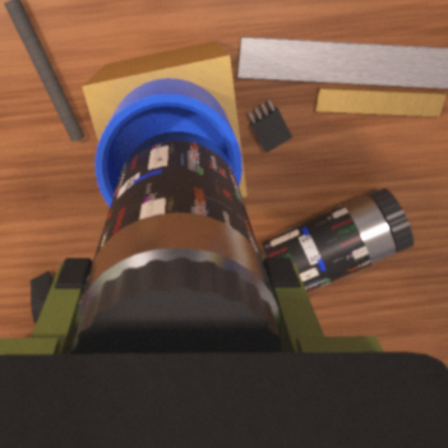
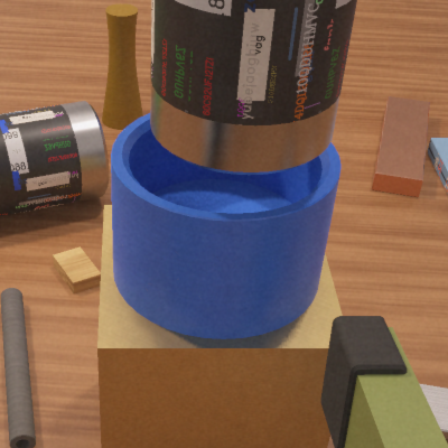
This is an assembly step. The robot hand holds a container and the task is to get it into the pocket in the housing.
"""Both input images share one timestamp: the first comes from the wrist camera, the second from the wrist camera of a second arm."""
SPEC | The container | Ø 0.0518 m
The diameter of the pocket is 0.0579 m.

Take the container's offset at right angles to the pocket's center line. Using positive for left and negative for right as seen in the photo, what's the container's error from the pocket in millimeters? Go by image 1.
-4.1 mm

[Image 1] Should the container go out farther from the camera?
No

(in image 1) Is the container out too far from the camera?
Yes
